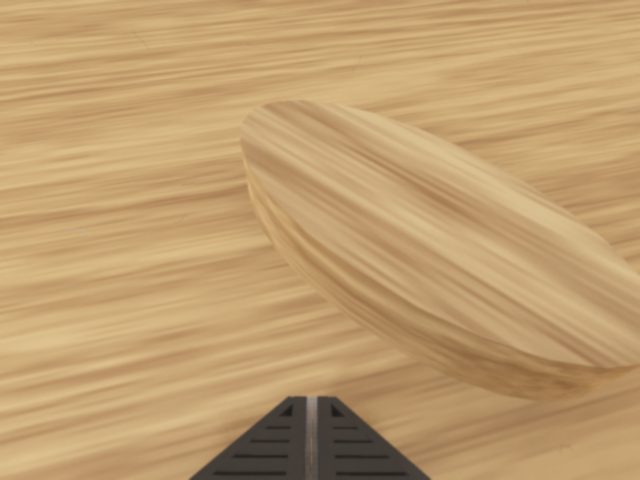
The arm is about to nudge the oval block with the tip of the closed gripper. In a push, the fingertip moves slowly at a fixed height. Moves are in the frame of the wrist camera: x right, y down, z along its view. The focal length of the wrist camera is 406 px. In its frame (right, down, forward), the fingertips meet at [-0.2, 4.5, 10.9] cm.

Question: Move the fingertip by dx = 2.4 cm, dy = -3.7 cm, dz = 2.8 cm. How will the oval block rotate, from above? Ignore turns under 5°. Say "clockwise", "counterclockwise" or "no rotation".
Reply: no rotation
